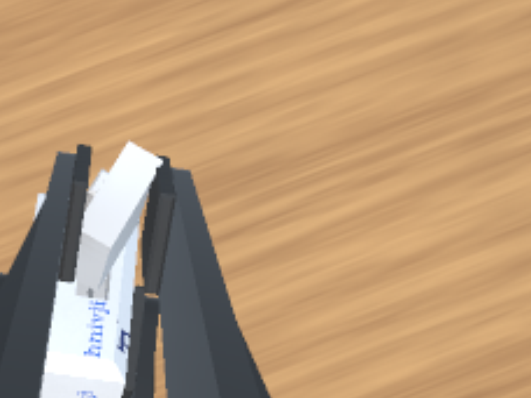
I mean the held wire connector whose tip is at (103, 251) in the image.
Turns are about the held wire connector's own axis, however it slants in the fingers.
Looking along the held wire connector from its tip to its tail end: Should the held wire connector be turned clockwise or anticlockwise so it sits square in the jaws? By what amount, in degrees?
clockwise, 23 deg
